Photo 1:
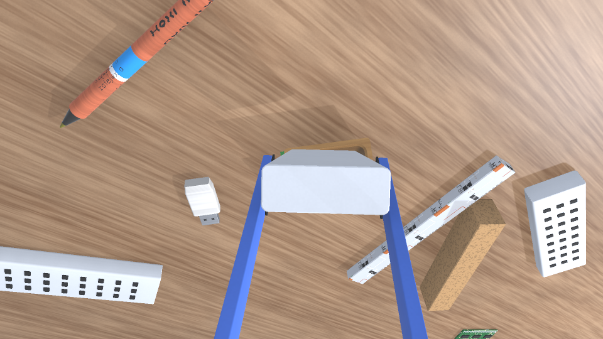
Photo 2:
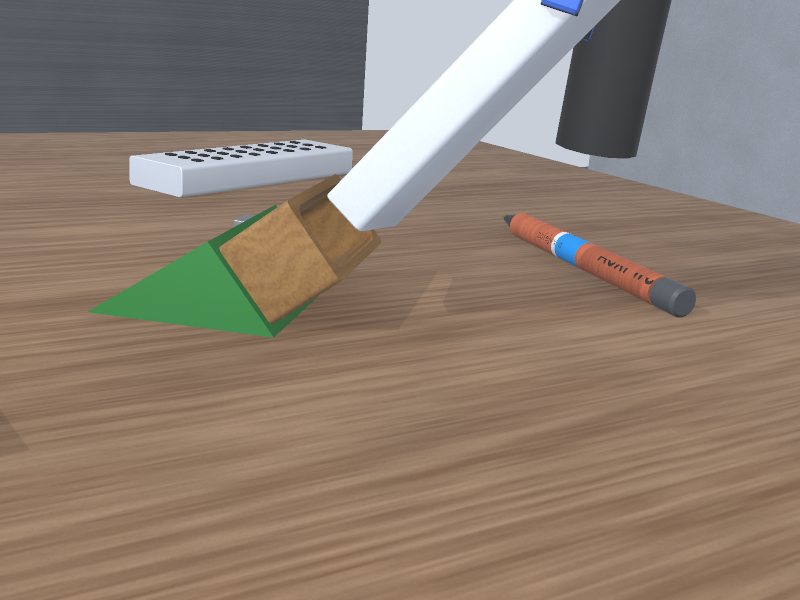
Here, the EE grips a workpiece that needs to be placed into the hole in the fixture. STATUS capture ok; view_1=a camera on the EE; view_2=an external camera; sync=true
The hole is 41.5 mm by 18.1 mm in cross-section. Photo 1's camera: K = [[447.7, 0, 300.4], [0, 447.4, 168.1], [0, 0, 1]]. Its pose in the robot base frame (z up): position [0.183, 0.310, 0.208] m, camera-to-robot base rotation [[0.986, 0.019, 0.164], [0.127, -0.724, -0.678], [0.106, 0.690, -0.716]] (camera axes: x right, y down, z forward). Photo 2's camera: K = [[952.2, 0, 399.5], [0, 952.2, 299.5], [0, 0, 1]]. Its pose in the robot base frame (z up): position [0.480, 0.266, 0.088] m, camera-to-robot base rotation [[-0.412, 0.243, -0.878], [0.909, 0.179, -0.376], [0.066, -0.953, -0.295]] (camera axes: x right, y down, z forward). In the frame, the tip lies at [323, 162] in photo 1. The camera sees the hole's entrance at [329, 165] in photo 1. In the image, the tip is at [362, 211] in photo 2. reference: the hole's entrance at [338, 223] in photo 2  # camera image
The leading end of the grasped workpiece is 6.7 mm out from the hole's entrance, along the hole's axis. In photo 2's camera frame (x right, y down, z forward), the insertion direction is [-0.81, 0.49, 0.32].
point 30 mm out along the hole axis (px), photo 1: [333, 156]
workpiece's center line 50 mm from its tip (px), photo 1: [323, 170]
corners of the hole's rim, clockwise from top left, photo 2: [298, 210], [340, 185], [372, 234], [336, 266]
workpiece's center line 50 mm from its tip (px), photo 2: [485, 86]
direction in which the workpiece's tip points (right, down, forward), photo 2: [-0.69, 0.67, 0.28]
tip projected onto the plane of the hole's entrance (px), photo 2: [344, 223]
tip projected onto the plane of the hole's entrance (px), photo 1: [322, 164]
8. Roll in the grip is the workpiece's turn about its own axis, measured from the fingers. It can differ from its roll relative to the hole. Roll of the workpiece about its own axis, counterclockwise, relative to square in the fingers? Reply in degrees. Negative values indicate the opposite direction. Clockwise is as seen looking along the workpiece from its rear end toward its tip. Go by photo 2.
-0.1
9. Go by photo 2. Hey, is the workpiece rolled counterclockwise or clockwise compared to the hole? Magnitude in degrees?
clockwise, 9.3 degrees
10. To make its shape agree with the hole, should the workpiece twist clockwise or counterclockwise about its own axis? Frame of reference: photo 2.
counterclockwise
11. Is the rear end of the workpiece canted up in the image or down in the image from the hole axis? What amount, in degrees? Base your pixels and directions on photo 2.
up, 11.9 degrees
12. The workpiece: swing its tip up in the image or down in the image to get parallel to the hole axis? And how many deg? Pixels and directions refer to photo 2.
up, 11.9 degrees
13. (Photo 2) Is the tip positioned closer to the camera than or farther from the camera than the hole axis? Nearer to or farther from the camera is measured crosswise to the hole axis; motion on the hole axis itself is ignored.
farther
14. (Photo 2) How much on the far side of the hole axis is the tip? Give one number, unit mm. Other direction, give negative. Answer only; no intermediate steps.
4.1
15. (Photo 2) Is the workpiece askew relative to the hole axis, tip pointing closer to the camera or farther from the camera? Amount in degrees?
closer, 3.9 degrees
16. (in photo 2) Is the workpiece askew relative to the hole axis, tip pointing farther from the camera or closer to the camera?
closer
